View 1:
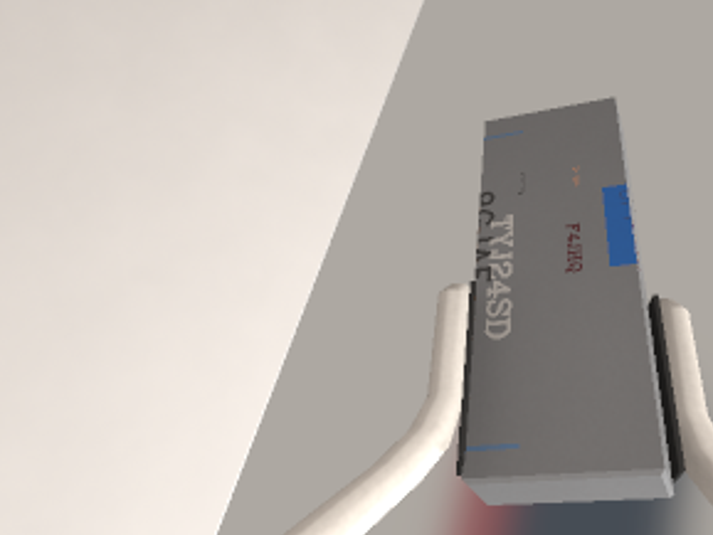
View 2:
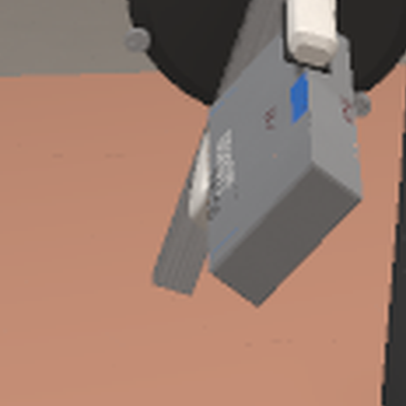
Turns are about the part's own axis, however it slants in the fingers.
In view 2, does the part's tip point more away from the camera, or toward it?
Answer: toward
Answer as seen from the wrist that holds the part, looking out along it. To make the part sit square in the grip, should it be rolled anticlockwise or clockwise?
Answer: clockwise
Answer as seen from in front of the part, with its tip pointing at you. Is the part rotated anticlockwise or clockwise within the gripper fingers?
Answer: clockwise
